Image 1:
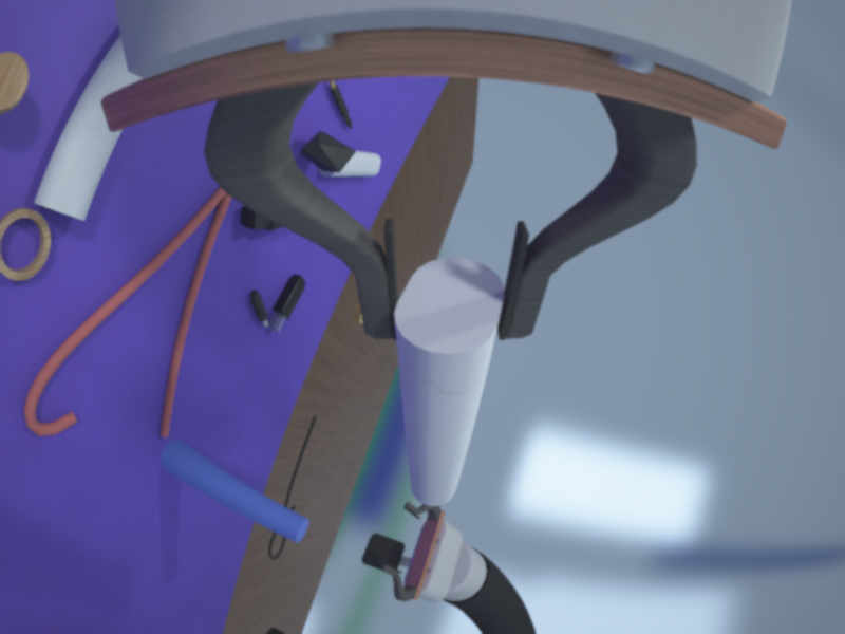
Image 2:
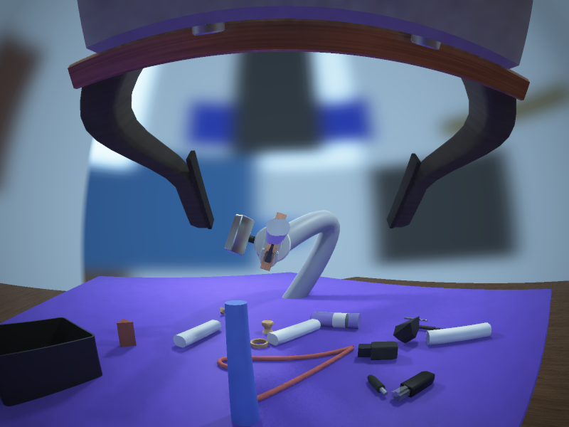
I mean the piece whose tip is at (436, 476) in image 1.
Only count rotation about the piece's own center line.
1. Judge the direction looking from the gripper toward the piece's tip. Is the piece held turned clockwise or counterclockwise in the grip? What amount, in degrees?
Clockwise, 18°
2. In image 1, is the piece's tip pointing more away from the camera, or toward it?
Away
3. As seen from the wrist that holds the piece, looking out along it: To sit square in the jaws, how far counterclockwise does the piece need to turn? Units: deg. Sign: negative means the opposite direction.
18
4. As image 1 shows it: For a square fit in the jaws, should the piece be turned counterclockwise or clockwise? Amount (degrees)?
Counterclockwise, 18°
